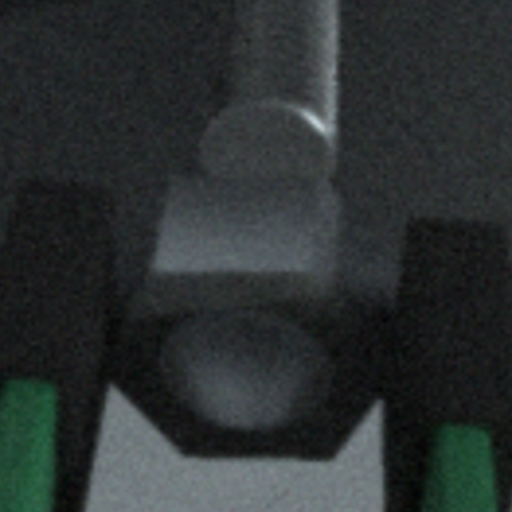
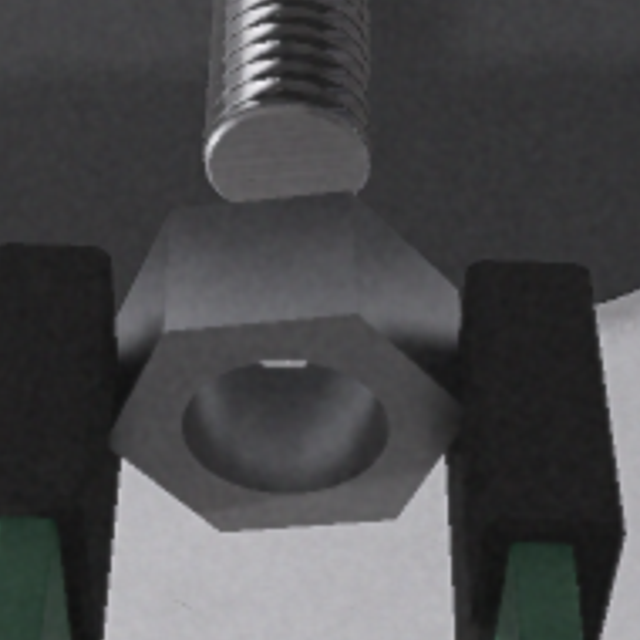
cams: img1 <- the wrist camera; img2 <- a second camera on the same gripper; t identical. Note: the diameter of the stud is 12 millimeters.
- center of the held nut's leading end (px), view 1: (258, 268)
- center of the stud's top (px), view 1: (267, 157)
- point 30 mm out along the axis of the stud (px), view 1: (243, 433)
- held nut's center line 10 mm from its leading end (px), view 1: (245, 368)
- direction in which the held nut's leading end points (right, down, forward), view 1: [0.12, -0.50, 0.86]
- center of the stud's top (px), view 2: (286, 167)
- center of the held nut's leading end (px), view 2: (283, 302)
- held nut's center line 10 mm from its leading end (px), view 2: (284, 427)
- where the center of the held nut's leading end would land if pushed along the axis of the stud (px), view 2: (286, 158)
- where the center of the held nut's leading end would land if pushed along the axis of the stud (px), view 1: (266, 165)
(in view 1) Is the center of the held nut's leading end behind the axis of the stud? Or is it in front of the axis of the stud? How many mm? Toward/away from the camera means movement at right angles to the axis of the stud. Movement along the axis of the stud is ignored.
1 mm behind
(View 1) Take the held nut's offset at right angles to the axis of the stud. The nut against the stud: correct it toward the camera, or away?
toward the camera
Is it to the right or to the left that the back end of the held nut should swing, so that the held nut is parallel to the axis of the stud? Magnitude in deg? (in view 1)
2° right
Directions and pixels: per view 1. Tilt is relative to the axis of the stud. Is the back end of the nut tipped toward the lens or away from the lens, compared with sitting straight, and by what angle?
Away from the lens, 3°
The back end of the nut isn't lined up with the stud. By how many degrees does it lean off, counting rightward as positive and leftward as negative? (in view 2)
+2°
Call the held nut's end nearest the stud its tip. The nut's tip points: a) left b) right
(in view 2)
a
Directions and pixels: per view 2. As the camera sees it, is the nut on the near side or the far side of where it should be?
the near side
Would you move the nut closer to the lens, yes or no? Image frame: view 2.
No
